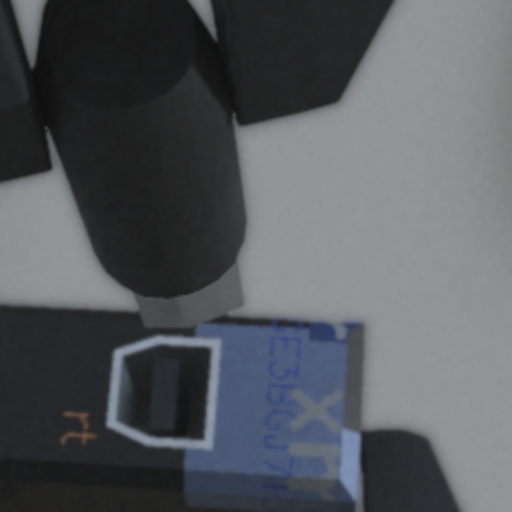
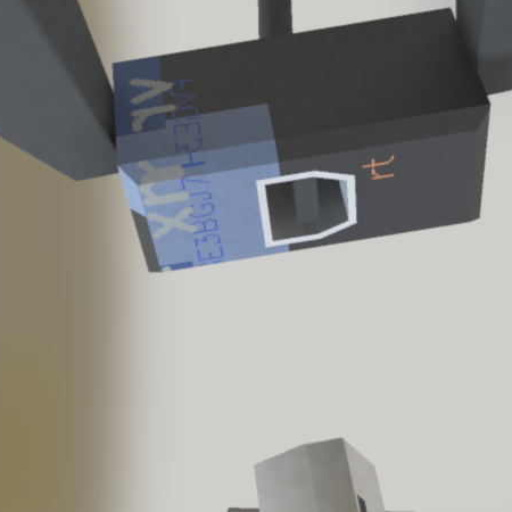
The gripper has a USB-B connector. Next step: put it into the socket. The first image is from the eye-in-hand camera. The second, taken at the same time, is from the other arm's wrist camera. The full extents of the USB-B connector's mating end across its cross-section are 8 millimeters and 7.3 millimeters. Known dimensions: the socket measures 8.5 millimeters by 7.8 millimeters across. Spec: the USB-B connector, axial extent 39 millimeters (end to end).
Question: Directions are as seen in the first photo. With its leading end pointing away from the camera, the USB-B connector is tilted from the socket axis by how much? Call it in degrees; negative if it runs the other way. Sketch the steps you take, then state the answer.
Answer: If it were straight, the USB-B connector would be seen about 22° from end-on
It's seen about 20° from end-on
Its tail end leans 22 - 20 = 2° nearer to the camera, so its leading end points further from the camera
Answer: +2
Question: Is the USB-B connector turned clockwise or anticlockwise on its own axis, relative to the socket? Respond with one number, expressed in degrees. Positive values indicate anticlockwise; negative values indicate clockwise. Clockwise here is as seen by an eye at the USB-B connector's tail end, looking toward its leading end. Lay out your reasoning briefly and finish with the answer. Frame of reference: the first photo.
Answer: Across its leading end, its midline runs from (132, 294) to (226, 259)
Matched to the socket, that would run from (129, 274) to (229, 279)
So it's rolled about 25° anticlockwise
Answer: +25
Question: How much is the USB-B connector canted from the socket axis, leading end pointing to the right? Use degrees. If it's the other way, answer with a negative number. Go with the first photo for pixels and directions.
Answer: +1
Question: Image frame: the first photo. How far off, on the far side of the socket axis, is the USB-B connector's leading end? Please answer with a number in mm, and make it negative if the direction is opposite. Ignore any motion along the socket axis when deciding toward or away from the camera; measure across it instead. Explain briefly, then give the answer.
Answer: The first photo: leading end at (179, 276), socket at (163, 390)
The second photo: leading end at (318, 466), socket at (308, 207)
Let g be the gap along the axis, d the offset away from the first photo's camera, and s the offset to the right in the first photo
s ≈ 3.5 mm
In the first photo it looks 7.6 mm out along the axis: 0.32 g + 0.95 d - 0.03 s = 7.6
In the second photo it looks 20.2 mm out along the axis: 0.76 g + 0.63 d + 0.16 s = 20.2
Solving: g = 26.5 mm, d = -0.8 mm
Answer: -0.8
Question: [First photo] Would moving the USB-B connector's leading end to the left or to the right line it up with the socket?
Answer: Left
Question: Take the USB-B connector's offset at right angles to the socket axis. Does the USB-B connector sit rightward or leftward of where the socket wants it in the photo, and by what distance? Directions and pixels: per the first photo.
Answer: Rightward, 3.5 mm
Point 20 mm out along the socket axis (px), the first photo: (139, 309)
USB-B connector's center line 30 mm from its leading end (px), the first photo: (135, 101)
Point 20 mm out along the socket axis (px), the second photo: (346, 384)
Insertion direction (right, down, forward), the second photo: [-0.11, -0.74, 0.67]
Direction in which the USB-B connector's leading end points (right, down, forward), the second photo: [-0.11, -0.71, 0.69]
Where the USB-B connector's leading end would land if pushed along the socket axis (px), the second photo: (271, 213)
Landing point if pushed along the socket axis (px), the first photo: (205, 392)
